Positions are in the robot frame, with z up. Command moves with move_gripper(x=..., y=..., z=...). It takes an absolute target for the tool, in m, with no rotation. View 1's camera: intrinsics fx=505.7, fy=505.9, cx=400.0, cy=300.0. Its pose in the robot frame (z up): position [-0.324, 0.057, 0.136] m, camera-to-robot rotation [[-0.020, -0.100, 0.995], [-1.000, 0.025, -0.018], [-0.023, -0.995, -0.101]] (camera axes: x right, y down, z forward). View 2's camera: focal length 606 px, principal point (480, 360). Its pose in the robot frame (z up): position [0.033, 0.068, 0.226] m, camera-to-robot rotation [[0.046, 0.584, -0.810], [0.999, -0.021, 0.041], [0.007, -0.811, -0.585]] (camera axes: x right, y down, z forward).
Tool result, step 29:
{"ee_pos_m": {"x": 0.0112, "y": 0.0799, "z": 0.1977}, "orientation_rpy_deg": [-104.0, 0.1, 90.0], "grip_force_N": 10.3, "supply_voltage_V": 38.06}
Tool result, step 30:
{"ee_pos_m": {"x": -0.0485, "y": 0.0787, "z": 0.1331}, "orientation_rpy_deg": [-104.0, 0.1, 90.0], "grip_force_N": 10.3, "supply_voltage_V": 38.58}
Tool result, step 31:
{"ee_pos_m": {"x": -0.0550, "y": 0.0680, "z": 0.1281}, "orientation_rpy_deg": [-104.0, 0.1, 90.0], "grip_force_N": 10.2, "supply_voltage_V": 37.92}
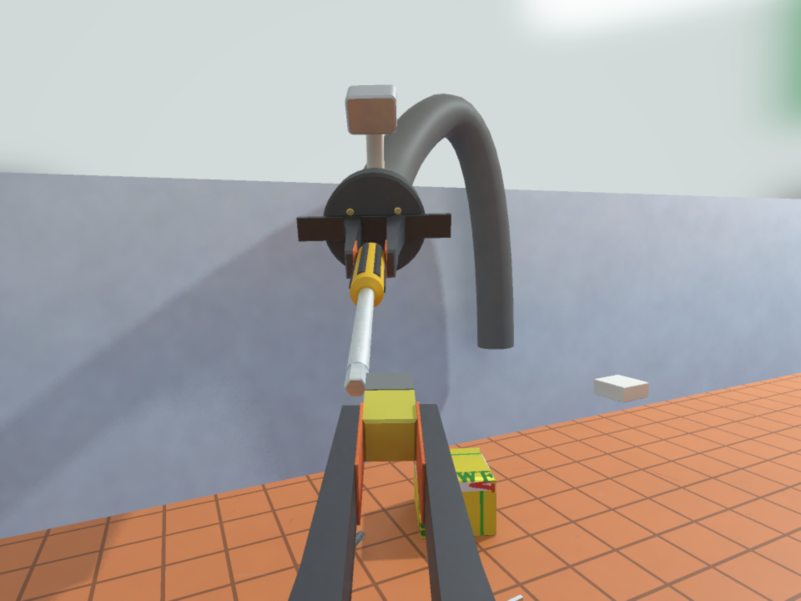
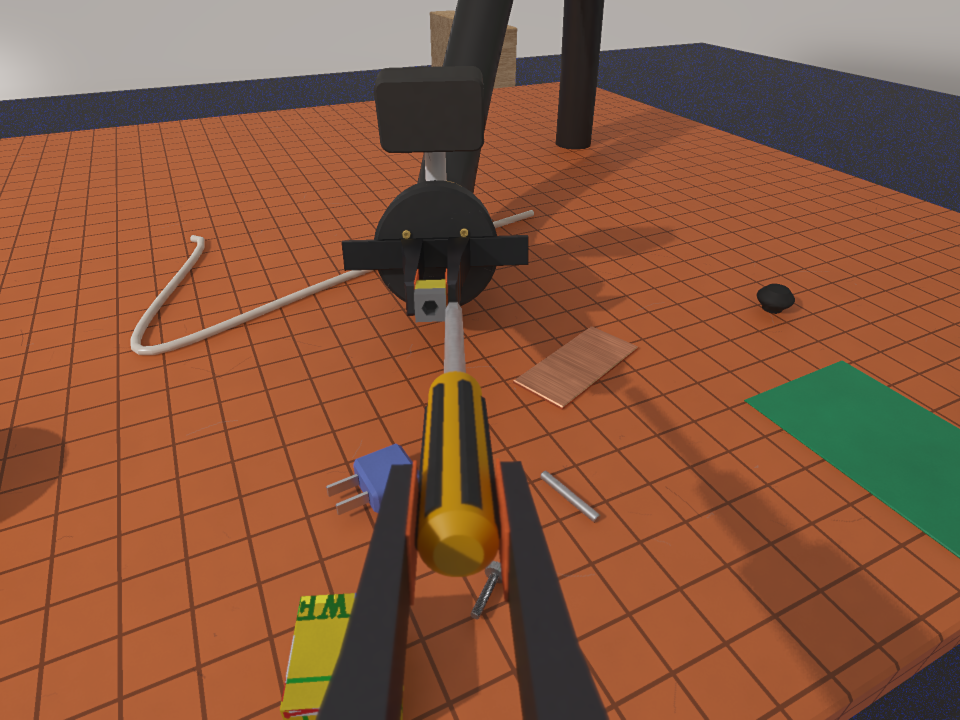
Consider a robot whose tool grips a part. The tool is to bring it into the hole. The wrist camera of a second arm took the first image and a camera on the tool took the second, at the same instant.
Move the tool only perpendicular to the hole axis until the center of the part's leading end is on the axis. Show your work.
Now at {"x": -0.0550, "y": 0.0680, "z": 0.1281}
Move by {"x": 0.0000, "y": -0.0097, "z": -0.0001}
x: -0.0550 + 0.0000 = -0.0550
y: 0.0680 - 0.0097 = 0.0583
z: 0.1281 - 0.0001 = 0.1280
=> move_gripper(x=-0.0550, y=0.0583, z=0.1280)

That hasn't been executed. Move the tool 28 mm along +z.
move_gripper(x=-0.0550, y=0.0680, z=0.1561)
